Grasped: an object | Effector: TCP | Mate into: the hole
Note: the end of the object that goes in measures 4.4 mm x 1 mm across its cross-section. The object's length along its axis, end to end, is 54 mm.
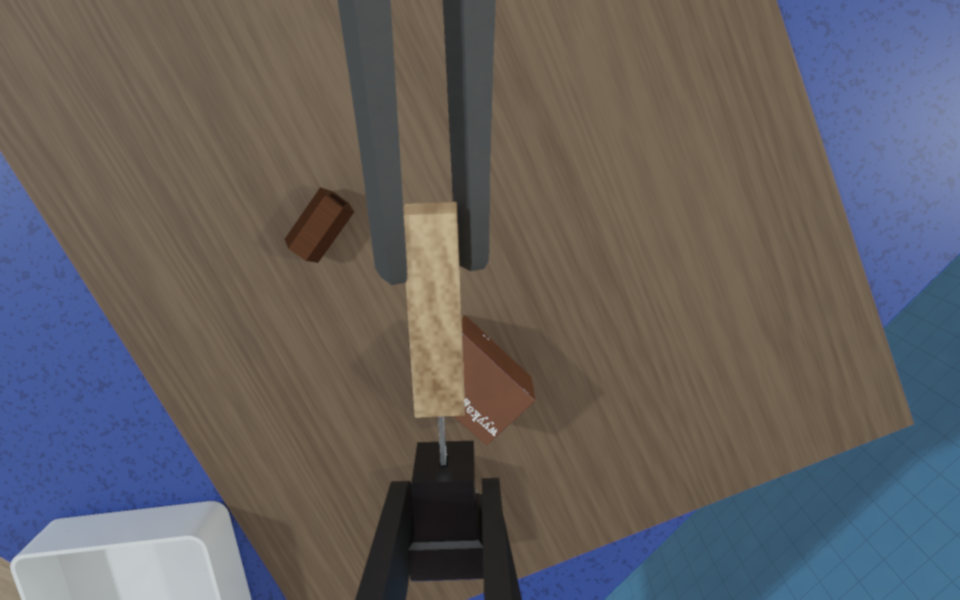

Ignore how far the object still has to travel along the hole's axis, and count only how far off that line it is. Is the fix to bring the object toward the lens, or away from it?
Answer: Away from the lens, 1.7 mm.
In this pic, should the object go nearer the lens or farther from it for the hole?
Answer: Farther
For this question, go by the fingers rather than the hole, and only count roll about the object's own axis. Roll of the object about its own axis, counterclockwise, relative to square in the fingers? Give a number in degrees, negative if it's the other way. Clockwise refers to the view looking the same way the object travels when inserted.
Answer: -26
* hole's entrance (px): [444, 460]
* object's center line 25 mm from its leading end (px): [437, 350]
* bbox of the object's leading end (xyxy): [440, 454, 446, 465]
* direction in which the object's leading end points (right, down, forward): [0.03, 0.95, 0.32]
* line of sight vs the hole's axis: 59°
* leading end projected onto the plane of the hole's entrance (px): [443, 464]
